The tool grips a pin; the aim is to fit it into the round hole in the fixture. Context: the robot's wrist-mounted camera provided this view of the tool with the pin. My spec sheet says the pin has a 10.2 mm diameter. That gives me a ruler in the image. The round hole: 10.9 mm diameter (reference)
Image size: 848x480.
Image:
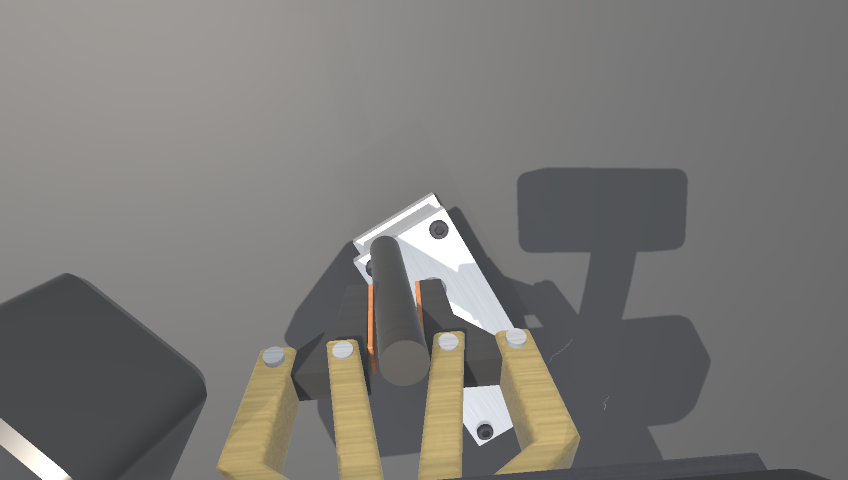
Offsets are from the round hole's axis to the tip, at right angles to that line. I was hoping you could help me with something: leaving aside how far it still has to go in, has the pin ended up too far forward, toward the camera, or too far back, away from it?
forward
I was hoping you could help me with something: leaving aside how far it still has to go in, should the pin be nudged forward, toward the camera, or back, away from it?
back
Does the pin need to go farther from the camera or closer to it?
Farther from the camera, by 23.1 mm.
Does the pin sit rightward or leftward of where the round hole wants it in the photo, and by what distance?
Leftward, 11.6 mm
